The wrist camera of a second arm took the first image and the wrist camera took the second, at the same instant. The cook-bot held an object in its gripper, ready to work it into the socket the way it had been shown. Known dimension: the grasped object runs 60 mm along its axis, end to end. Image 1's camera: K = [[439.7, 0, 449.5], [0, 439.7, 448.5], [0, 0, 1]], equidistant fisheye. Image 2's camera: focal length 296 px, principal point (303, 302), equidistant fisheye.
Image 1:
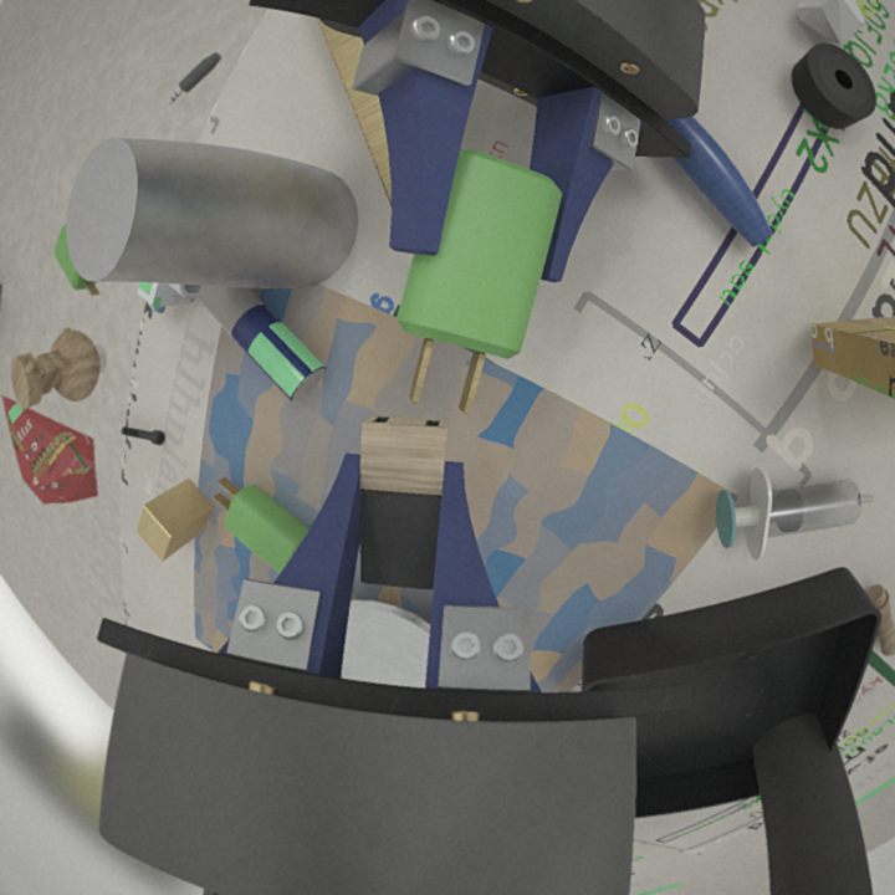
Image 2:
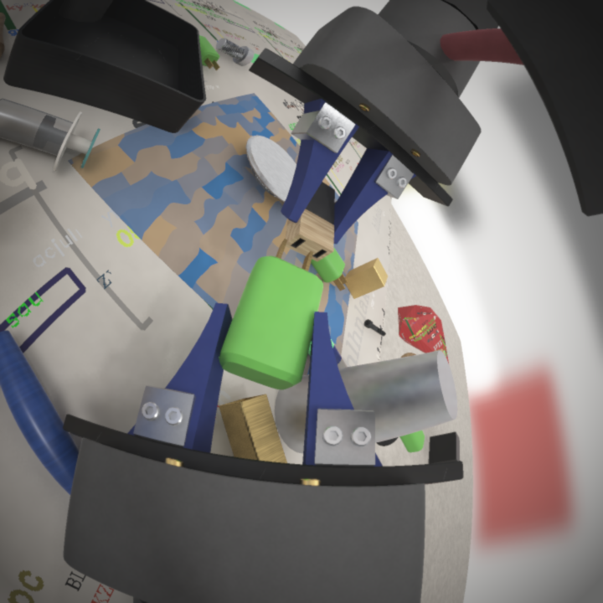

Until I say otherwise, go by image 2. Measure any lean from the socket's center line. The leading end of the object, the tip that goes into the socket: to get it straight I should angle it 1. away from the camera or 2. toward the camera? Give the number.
2
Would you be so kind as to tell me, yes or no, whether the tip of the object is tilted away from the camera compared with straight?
Yes
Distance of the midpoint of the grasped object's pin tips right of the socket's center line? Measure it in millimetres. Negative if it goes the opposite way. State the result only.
-5.6
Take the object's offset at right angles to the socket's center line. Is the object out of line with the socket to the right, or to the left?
left
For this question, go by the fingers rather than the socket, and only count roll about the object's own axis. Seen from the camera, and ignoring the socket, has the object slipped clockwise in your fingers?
Yes
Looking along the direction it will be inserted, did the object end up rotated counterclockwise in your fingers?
No
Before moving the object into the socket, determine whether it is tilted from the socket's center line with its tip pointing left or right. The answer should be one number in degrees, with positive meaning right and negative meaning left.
9
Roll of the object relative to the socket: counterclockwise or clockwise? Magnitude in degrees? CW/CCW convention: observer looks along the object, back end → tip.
13° counterclockwise
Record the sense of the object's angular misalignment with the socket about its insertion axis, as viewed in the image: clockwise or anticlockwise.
anticlockwise
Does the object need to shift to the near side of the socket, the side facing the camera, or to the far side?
far
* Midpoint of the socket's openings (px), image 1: (406, 421)
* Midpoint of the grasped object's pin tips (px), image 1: (438, 406)
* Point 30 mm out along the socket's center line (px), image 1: (414, 298)
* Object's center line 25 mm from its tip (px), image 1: (465, 305)
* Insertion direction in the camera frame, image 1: [-0.07, 0.97, 0.23]
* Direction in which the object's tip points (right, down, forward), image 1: [-0.25, 0.94, 0.23]
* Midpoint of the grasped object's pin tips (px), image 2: (296, 248)
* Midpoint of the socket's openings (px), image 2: (308, 248)
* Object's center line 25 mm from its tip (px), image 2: (281, 294)
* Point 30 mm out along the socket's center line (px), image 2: (304, 307)
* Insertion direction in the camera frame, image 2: [0.08, -0.90, 0.42]
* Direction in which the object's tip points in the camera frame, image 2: [0.22, -0.83, 0.51]
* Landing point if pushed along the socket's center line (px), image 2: (297, 240)
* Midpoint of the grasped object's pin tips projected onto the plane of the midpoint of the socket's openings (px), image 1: (437, 424)
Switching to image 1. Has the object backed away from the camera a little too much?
No
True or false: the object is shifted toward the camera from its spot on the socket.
True
